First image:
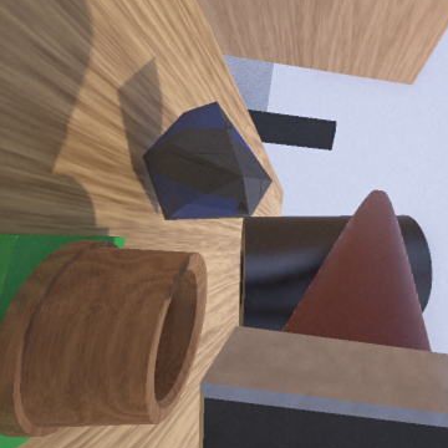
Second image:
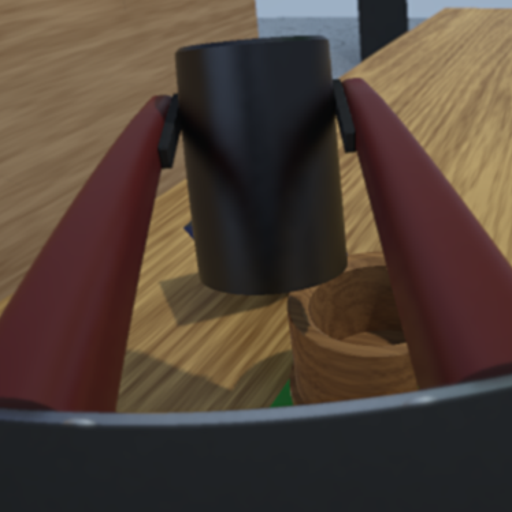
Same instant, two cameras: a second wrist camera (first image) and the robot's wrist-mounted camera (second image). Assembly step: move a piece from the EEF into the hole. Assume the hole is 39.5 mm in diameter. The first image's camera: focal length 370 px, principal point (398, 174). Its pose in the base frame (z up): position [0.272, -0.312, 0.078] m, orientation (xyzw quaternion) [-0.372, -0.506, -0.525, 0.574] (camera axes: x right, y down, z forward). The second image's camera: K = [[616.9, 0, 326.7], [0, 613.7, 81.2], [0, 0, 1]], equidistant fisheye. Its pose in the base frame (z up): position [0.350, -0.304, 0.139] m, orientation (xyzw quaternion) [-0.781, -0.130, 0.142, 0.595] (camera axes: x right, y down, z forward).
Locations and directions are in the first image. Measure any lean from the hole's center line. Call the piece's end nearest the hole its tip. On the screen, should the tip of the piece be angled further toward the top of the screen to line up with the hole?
Yes
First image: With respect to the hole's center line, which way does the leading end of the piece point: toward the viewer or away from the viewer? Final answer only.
toward
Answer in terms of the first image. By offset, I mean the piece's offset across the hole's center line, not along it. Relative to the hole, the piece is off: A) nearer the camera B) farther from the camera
A
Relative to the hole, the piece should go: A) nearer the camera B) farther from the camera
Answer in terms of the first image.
B
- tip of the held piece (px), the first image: (241, 278)
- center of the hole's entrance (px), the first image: (183, 331)
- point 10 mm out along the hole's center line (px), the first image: (216, 331)
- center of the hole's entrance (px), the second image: (379, 296)
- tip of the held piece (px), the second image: (273, 268)
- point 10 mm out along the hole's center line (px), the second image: (378, 266)
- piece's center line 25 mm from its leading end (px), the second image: (262, 168)
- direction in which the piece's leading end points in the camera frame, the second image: [0.08, 1.00, 0.03]
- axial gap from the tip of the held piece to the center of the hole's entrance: 19.0 mm
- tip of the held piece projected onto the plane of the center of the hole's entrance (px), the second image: (281, 329)
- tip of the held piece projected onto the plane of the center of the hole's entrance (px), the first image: (170, 275)
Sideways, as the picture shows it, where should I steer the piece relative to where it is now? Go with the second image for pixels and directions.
Further right
